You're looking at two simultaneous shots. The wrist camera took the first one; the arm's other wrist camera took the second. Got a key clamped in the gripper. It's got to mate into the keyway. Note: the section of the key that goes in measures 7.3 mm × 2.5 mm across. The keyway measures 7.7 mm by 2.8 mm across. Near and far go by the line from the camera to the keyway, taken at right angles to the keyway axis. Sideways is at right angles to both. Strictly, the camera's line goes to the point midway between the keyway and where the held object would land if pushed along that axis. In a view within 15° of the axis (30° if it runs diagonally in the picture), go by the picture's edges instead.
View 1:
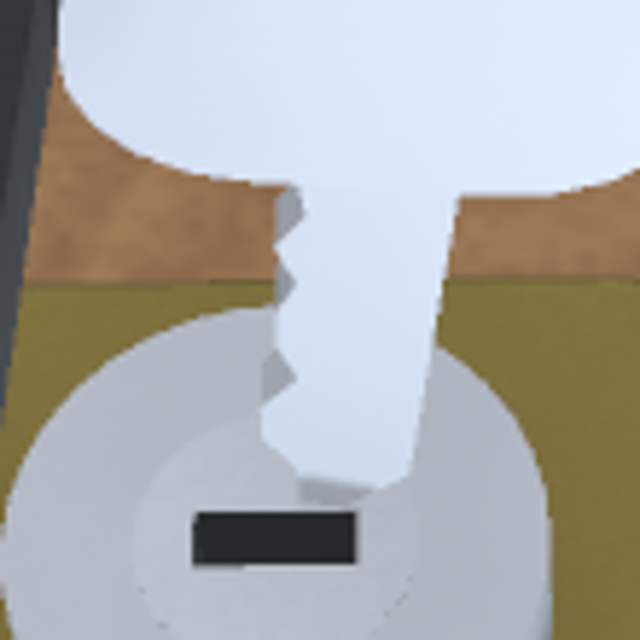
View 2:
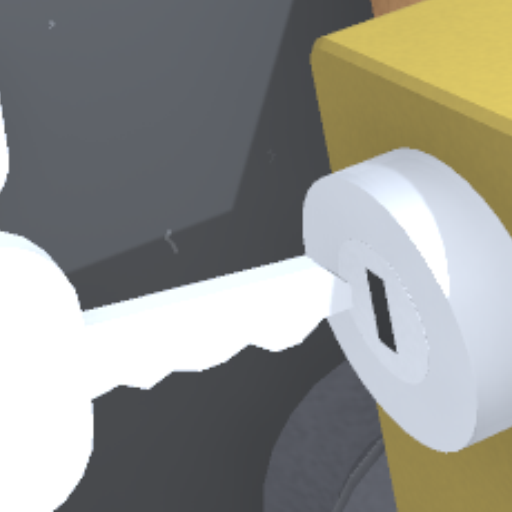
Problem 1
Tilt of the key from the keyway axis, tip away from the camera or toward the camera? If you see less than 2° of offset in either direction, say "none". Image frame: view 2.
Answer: away
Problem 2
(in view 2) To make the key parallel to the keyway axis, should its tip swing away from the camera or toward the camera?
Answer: toward
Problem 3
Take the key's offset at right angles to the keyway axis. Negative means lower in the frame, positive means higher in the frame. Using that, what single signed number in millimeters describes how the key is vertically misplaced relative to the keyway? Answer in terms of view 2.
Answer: +2.8 mm
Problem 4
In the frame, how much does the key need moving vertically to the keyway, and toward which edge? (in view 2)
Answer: 2.8 mm, toward the bottom edge
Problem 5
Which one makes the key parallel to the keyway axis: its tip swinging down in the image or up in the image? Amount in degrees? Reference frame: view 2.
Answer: up, 6°
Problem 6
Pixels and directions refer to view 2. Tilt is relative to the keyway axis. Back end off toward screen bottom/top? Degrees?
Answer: Toward screen top, 6°
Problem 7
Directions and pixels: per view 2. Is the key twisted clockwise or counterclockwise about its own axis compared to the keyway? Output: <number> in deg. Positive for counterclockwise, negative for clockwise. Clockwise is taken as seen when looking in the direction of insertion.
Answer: 0
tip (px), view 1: (324, 481)
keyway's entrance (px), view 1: (275, 538)
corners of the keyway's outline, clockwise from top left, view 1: (193, 513), (359, 510), (358, 564), (191, 567)
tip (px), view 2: (344, 290)
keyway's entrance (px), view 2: (381, 310)
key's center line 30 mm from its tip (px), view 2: (39, 370)
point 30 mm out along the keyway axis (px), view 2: (86, 433)
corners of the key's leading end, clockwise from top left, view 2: (335, 273), (350, 285), (352, 307), (337, 295)
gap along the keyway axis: 2.5 mm
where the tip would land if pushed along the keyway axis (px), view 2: (367, 280)
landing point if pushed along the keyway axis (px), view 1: (326, 508)
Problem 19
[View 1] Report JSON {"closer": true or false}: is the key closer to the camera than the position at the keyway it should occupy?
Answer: {"closer": false}
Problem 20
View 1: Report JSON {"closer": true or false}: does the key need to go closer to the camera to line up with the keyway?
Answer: {"closer": true}
